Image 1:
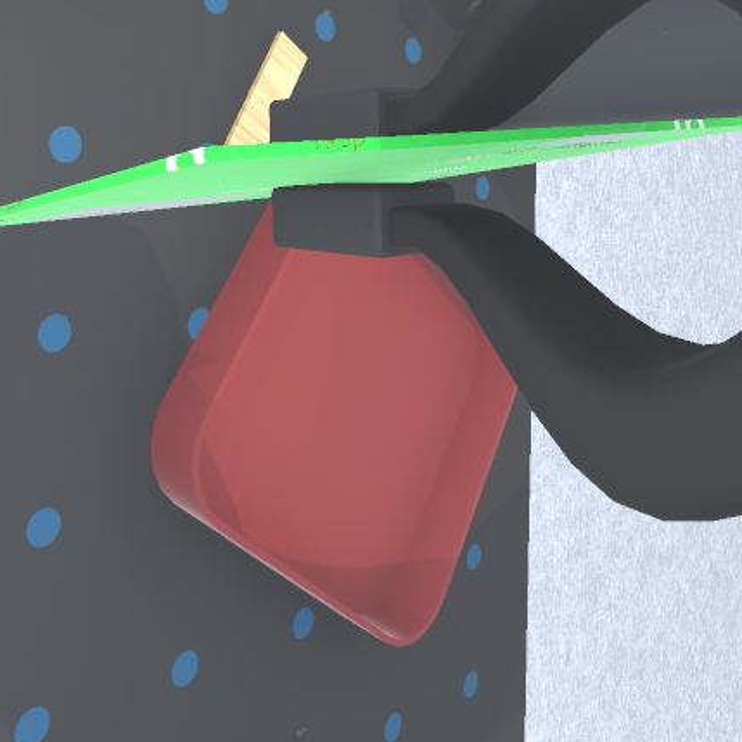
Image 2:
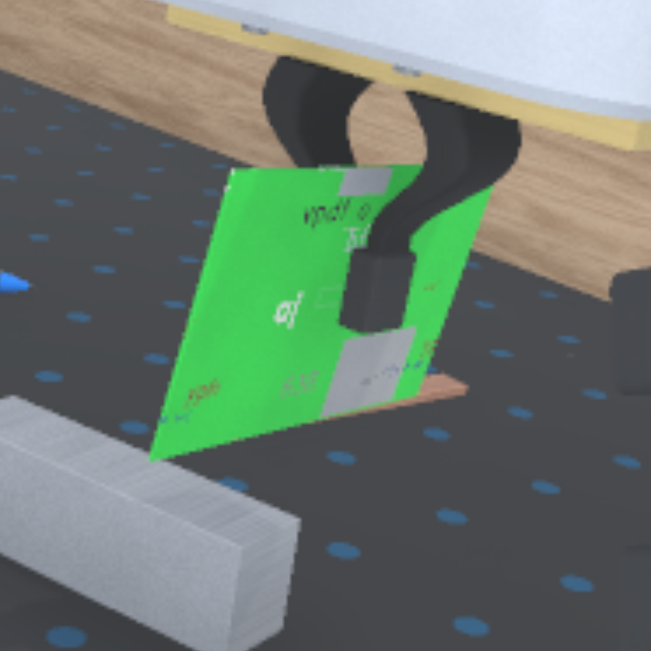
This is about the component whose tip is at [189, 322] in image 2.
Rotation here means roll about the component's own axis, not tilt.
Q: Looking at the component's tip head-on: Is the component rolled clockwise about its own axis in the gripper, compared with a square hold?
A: Yes
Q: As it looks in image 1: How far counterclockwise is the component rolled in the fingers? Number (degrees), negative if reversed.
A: 8
